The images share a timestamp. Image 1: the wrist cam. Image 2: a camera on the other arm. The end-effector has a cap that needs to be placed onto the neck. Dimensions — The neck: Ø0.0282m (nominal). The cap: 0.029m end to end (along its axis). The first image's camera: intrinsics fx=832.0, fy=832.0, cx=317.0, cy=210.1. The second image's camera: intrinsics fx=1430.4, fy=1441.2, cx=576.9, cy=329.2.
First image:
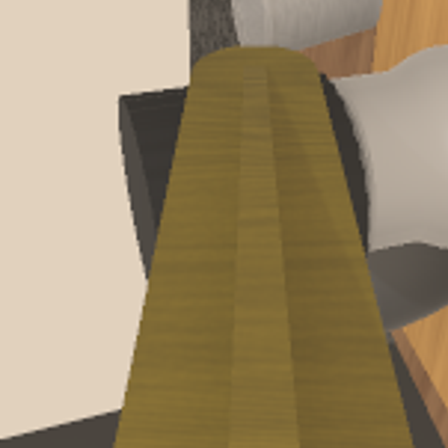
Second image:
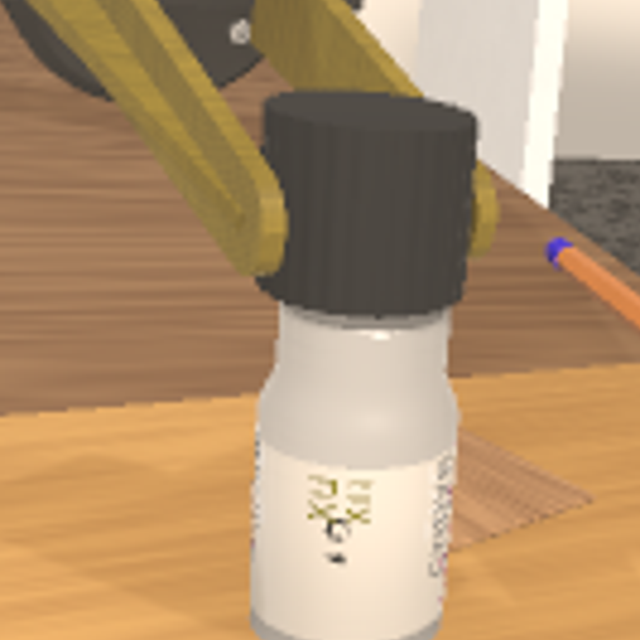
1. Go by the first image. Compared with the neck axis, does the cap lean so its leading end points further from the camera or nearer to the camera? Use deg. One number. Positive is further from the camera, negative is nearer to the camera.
0.0
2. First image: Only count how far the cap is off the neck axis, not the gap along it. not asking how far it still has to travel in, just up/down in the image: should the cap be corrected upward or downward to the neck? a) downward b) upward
b
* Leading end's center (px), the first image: (327, 178)
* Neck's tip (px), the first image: (337, 168)
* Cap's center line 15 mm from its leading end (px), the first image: (235, 194)
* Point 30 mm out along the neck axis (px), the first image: (151, 201)
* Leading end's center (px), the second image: (361, 285)
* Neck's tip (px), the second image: (365, 304)
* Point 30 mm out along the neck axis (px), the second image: (377, 124)
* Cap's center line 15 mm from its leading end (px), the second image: (366, 197)
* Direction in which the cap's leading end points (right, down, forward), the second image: [-0.11, 0.94, 0.31]
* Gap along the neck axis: 2.6 mm
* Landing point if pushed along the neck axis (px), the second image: (360, 300)
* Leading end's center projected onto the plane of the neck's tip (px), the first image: (342, 175)
